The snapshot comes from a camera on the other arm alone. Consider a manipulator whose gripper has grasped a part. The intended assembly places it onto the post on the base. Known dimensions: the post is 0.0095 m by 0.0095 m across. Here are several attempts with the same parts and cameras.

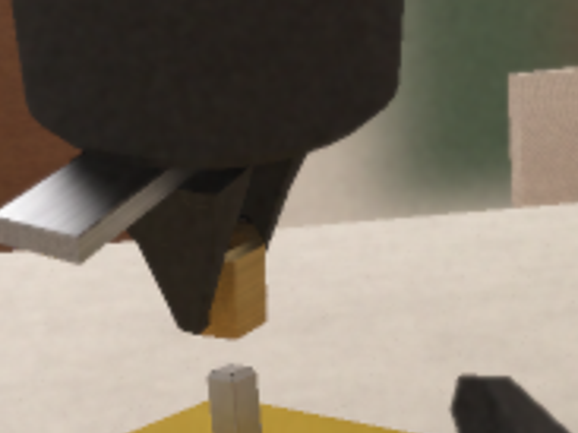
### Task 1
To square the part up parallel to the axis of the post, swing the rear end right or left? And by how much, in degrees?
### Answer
left, 3°
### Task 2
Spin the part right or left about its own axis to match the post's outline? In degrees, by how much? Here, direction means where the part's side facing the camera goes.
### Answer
right, 4°
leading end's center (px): (226, 318)
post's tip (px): (231, 368)
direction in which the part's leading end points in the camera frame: [0.06, 0.85, 0.53]

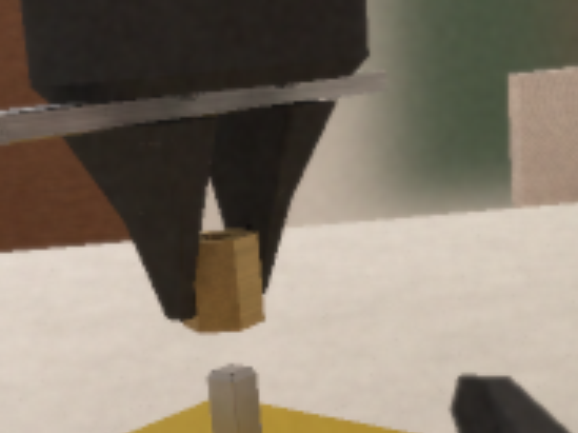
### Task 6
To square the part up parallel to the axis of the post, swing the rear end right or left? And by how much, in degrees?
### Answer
0°
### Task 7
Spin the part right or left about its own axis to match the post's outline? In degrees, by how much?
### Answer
left, 8°
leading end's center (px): (223, 323)
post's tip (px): (231, 368)
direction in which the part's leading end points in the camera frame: [0.10, 0.98, 0.19]

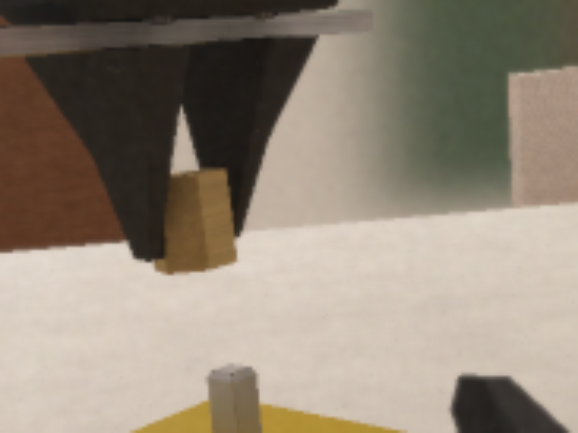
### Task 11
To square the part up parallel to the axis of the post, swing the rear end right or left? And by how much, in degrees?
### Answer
right, 2°
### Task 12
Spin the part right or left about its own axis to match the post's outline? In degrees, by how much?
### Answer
left, 3°
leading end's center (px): (195, 266)
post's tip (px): (231, 368)
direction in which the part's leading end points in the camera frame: [0.14, 0.98, 0.16]

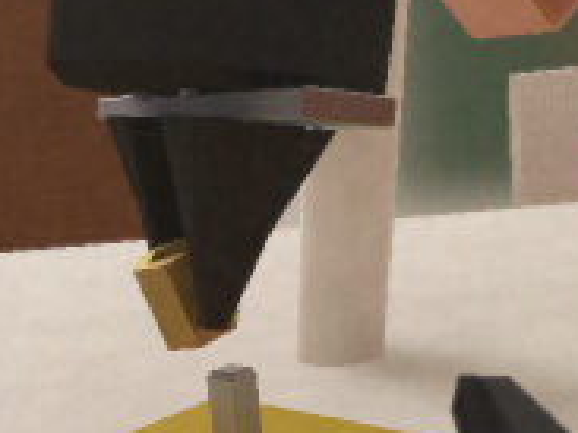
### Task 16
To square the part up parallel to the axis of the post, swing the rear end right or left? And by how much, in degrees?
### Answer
right, 17°
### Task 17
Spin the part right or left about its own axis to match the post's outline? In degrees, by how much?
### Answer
left, 36°
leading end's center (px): (205, 331)
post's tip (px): (231, 368)
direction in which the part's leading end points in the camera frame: [0.39, 0.88, 0.28]

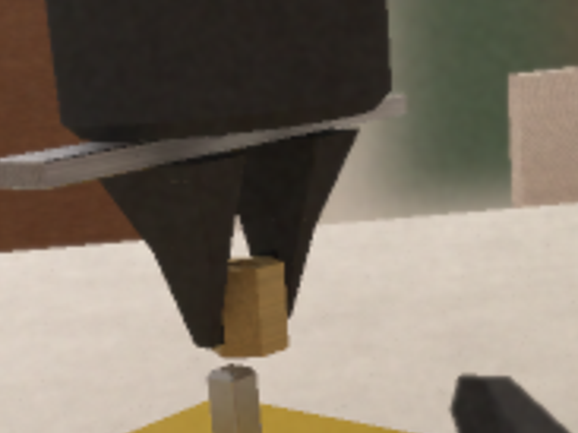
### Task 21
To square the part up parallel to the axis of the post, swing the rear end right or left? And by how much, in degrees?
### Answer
left, 1°
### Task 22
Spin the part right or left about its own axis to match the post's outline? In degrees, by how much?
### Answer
0°
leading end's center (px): (249, 349)
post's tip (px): (231, 368)
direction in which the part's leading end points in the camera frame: [0.08, 0.98, 0.18]

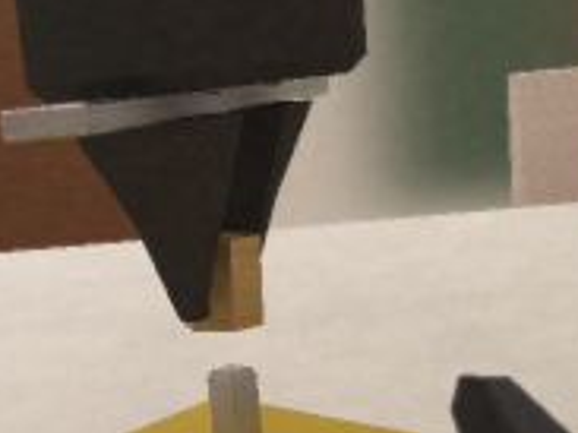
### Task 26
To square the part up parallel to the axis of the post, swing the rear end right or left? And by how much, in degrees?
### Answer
left, 2°
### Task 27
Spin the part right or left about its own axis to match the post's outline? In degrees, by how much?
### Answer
right, 3°
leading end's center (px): (223, 325)
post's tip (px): (231, 368)
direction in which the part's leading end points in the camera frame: [0.06, 0.99, 0.15]

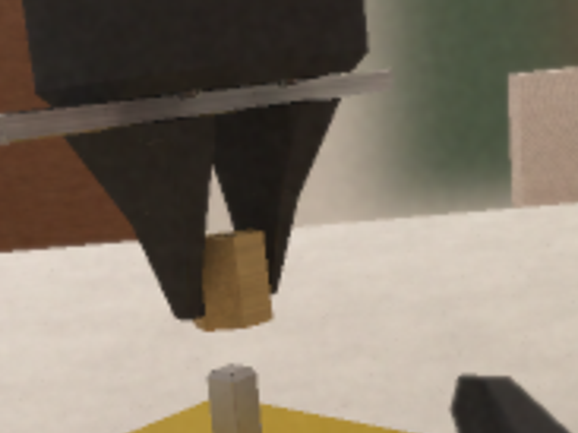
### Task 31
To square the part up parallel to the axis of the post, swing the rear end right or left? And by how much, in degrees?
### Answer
right, 2°
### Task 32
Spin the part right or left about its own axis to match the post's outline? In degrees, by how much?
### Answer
right, 2°
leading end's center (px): (233, 323)
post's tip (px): (231, 368)
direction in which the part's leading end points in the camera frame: [0.13, 0.98, 0.12]

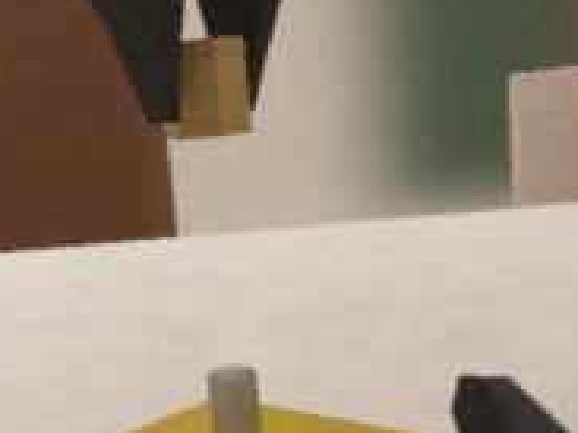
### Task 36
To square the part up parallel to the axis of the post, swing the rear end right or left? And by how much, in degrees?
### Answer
0°
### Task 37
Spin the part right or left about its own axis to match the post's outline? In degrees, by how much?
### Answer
0°
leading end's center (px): (209, 135)
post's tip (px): (231, 368)
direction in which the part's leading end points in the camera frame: [0.10, 0.98, 0.19]
